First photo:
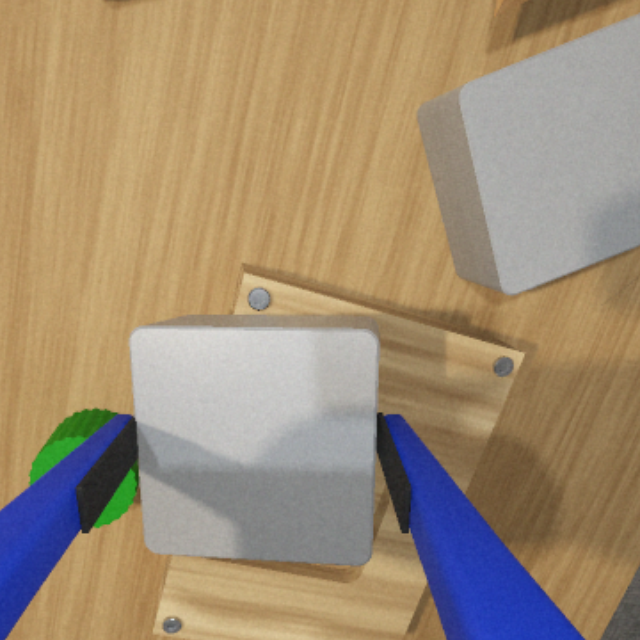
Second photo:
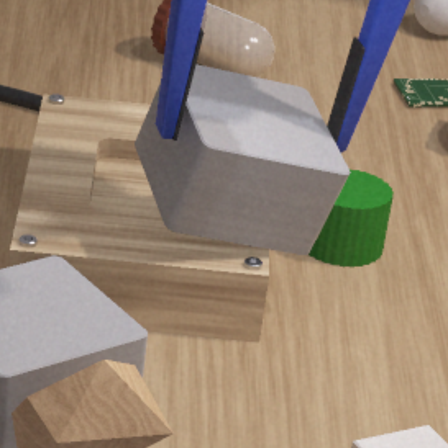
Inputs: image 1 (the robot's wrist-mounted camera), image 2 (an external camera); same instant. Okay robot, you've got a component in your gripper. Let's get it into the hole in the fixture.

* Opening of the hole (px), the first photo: (301, 495)
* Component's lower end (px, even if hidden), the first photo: (278, 413)
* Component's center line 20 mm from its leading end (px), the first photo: (265, 432)
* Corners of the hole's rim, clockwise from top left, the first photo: (234, 389), (415, 433), (357, 585), (190, 555)
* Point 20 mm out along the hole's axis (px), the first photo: (310, 529)
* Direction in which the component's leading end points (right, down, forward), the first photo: [0.12, -0.26, 0.96]
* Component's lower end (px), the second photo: (219, 198)
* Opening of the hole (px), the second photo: (172, 180)
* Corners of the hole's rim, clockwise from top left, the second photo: (99, 137), (252, 152), (252, 226), (87, 210)
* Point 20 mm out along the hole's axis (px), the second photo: (178, 130)
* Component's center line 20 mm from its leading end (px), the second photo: (242, 151)
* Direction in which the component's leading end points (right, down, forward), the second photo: [-0.33, 0.75, 0.57]
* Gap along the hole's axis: 9.3 mm
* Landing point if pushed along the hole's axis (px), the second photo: (216, 221)
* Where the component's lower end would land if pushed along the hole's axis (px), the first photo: (275, 402)
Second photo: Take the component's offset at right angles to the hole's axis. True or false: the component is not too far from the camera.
True
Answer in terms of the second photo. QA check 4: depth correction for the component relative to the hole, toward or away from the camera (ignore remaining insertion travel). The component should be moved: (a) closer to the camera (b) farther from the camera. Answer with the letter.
b
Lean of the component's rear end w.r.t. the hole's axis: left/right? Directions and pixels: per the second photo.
Right
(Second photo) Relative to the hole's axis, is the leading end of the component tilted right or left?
Left
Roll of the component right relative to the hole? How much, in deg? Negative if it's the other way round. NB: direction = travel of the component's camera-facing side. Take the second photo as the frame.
16.5
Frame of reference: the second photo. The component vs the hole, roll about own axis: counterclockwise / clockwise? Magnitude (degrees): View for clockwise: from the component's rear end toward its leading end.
Counterclockwise, 16.5°
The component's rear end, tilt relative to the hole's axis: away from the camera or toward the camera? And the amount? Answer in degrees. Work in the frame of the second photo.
Toward, 1.7°
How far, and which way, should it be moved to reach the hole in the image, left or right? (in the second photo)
17.1 mm left
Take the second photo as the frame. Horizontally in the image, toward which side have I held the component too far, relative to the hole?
The right.
